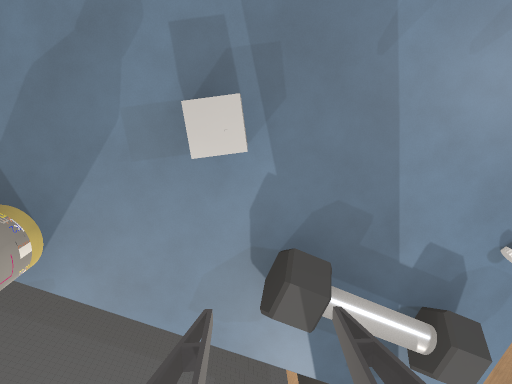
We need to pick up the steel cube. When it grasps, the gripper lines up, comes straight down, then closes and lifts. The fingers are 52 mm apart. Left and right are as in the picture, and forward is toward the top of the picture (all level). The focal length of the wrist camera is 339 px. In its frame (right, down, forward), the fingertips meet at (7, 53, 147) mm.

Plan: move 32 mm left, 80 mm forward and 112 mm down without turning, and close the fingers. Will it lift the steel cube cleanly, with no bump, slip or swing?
Yes
